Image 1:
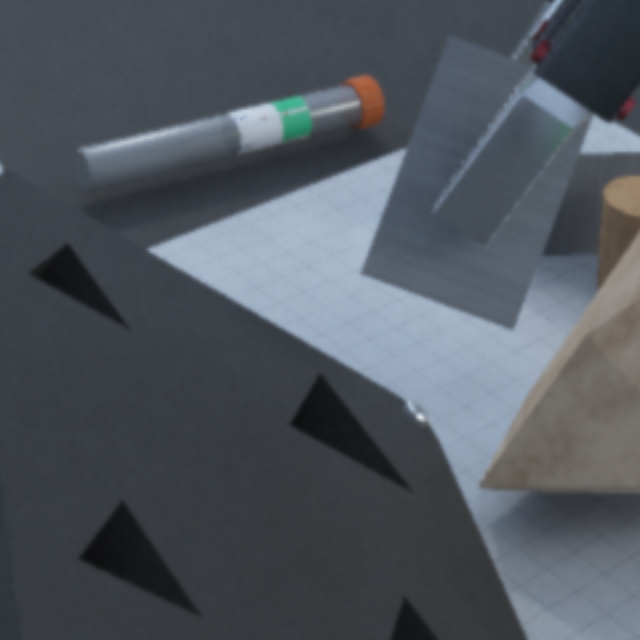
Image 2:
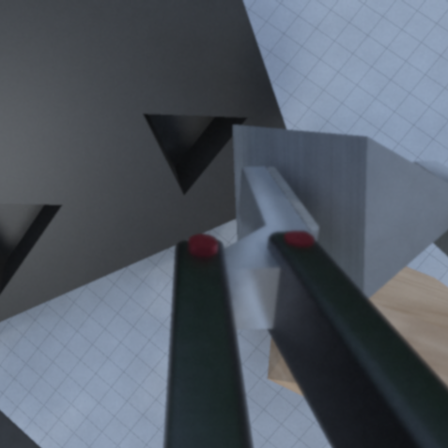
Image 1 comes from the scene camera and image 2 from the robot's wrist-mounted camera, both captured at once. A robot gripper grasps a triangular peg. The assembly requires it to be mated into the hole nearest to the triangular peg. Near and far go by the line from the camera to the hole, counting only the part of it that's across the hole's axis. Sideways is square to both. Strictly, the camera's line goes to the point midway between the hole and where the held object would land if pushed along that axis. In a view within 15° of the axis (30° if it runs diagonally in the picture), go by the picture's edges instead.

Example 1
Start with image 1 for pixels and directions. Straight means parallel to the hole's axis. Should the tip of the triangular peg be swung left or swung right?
It should be swung left.
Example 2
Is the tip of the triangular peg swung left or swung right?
It's swung right.
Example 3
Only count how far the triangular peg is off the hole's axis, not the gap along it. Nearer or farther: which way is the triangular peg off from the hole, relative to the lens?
Farther
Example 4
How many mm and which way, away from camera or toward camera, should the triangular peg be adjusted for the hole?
13.9 mm toward the camera.
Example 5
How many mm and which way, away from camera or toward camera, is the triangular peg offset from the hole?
13.9 mm away from the camera.
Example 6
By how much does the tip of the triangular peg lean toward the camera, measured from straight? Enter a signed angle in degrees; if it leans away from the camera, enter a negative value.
10°
